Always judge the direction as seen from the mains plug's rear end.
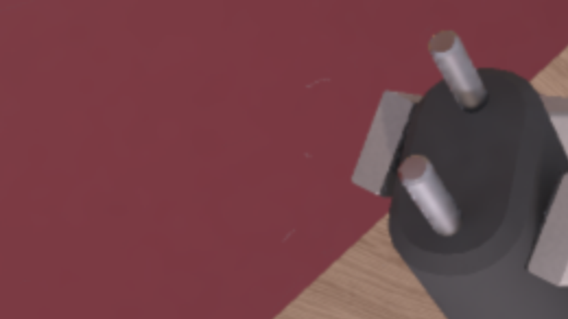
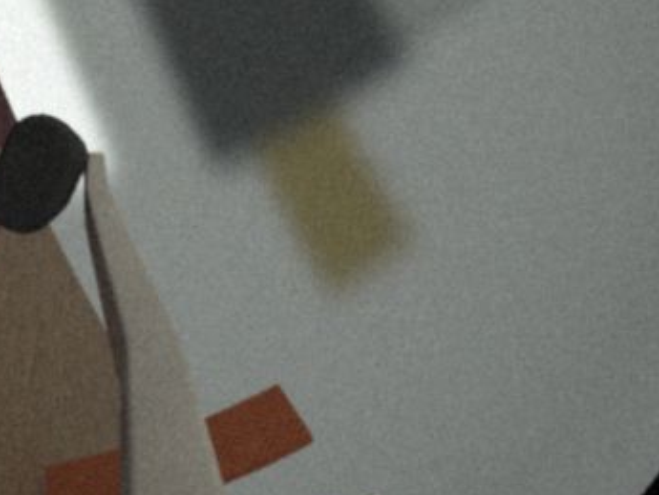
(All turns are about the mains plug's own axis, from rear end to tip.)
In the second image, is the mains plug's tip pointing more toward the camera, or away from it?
away

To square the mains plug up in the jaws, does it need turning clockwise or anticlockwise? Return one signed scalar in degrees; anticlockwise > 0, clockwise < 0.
22
